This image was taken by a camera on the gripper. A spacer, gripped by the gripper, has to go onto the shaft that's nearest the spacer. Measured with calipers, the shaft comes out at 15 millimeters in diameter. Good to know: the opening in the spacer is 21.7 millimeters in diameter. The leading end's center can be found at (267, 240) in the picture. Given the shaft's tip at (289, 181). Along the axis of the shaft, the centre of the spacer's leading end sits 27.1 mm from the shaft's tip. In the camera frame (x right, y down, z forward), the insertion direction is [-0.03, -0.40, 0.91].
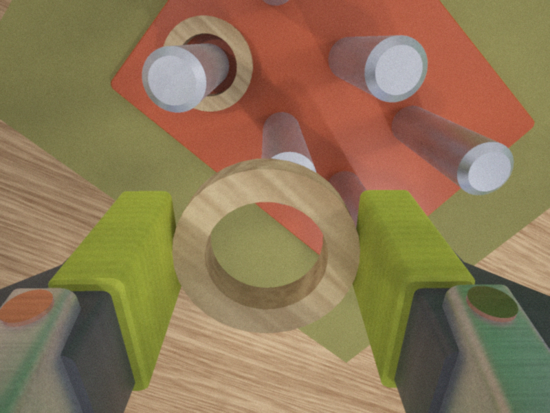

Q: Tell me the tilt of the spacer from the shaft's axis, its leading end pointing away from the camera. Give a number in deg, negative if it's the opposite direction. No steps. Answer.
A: +2
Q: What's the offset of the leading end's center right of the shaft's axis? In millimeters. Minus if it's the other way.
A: -5.9
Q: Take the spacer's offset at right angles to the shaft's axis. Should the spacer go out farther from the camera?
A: No
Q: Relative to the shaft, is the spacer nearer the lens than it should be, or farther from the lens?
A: Farther
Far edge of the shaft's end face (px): (290, 201)
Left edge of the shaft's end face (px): (268, 183)
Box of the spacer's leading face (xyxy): [181, 158, 351, 309]
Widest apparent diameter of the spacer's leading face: 170 px
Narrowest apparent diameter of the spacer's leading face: 151 px
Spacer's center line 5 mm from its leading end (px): (266, 253)
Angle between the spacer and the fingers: 6°
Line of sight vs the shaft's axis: 21°
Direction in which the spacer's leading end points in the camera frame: [-0.01, -0.37, 0.93]
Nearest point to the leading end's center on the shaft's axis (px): (297, 232)
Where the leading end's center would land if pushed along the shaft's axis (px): (267, 187)
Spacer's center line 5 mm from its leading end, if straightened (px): (267, 254)
